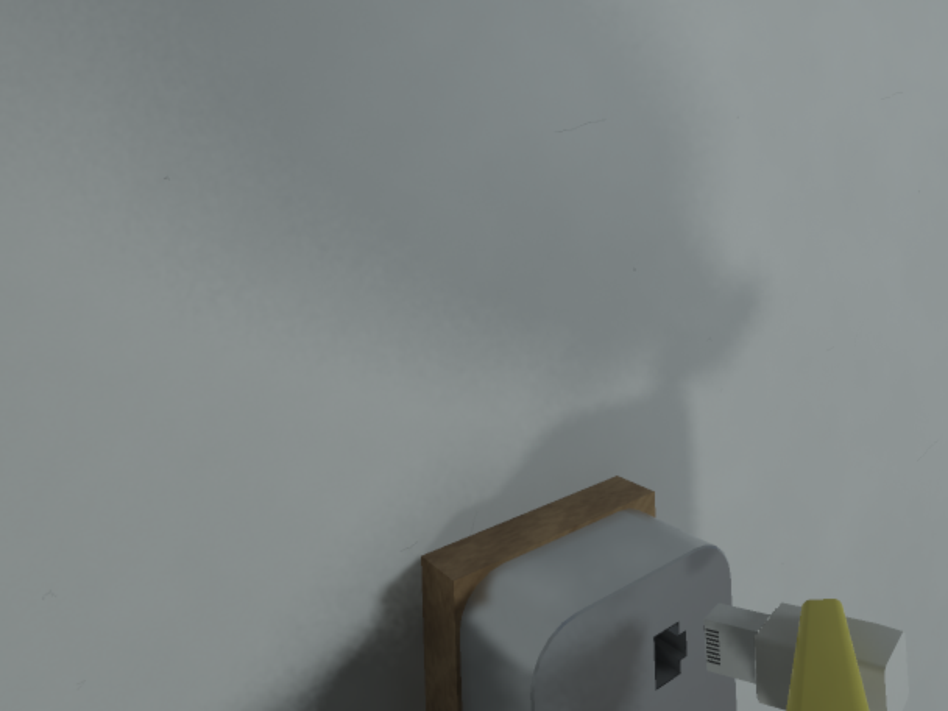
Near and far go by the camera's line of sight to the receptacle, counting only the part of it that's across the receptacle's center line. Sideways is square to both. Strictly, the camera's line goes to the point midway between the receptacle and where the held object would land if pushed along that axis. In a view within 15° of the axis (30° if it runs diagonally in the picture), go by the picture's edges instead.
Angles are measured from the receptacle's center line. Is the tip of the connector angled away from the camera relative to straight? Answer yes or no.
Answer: no
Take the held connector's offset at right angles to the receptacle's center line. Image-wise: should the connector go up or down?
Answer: Down
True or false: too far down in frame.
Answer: False
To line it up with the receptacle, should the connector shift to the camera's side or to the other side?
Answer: the other side
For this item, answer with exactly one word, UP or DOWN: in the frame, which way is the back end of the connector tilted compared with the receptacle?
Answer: UP
